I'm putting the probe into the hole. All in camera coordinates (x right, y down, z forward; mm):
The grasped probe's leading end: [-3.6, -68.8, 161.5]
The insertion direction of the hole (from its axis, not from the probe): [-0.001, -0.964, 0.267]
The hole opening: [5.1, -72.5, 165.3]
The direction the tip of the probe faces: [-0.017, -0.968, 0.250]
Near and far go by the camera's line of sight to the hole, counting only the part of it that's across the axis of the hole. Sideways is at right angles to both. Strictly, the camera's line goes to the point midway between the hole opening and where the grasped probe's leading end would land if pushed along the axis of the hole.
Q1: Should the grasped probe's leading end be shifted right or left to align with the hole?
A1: right

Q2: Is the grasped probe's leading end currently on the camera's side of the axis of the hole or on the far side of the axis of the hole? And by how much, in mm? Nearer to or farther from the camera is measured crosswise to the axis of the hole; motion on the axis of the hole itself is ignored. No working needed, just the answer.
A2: camera's side, 3 mm

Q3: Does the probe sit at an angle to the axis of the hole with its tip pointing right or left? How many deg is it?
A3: left, 1°

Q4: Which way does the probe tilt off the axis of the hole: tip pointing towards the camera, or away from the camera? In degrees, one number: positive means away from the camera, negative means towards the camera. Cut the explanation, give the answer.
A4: -1
